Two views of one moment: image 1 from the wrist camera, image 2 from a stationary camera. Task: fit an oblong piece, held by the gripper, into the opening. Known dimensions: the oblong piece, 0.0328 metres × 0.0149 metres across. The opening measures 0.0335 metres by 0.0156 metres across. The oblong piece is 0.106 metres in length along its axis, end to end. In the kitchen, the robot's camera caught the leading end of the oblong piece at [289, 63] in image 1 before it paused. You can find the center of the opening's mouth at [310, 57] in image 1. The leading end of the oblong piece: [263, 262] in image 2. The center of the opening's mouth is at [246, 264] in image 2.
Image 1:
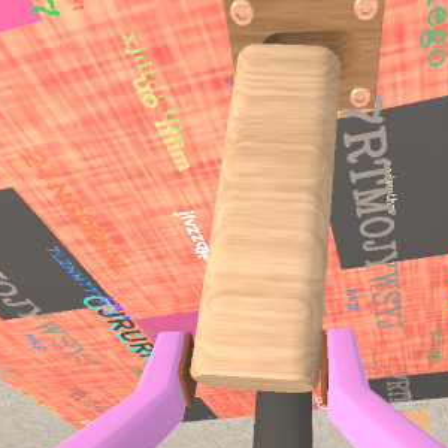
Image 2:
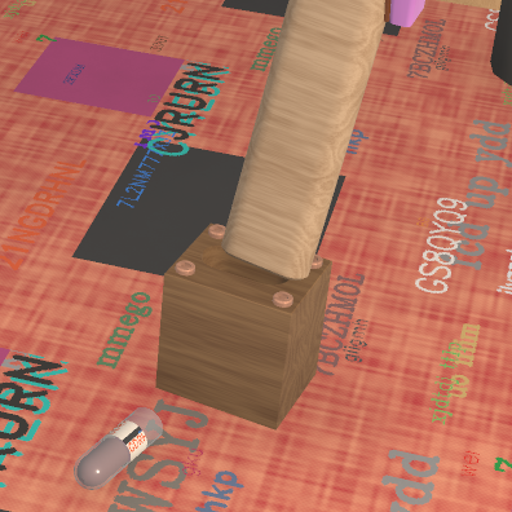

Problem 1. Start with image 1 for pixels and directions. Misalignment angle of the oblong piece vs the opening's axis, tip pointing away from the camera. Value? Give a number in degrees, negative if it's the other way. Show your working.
If it were straight, the oblong piece would be seen about 28° from end-on
It's seen about 42° from end-on
Its tail end leans 42 - 28 = 14° further from the camera, so its tip points nearer to the camera
Answer: -14
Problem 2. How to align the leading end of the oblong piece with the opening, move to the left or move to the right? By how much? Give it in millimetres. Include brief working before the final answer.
Tip at [289, 63], opening at [310, 57]
Gap along the axis ≈ 3.5 mm
Pushed straight in, it lands at [289, 57]
Its miss has a component of 20.6 px to the left
Scale that way ≈ 3.1 px/mm
Offset = 20.6 / 3.1 = 6.6 mm
Answer: Right, 6.6 mm
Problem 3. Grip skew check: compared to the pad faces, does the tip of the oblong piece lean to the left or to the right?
Right
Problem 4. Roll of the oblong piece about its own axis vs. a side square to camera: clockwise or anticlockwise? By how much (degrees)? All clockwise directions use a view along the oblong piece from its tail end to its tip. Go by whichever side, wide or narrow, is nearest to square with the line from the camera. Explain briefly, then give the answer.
Across its tip, its midline runs from [242, 61] to [336, 64]
Square to the camera, that would run from [242, 55] to [335, 70]
So it's rolled about 8° anticlockwise
Answer: Anticlockwise, 8 deg
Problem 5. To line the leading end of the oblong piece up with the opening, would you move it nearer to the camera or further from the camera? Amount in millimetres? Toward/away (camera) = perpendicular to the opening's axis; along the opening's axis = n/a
0.0 mm
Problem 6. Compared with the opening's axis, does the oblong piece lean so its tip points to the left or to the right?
Right
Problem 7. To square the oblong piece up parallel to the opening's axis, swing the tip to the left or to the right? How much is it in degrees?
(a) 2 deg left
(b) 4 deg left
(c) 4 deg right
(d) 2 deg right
b
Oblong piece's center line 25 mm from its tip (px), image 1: [282, 126]
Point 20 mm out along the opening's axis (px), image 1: [310, 93]
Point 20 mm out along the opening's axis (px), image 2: [251, 216]
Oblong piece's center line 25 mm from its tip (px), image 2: [282, 197]
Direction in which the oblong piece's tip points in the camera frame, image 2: [-0.22, 0.88, 0.42]
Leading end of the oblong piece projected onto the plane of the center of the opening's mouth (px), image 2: [262, 270]
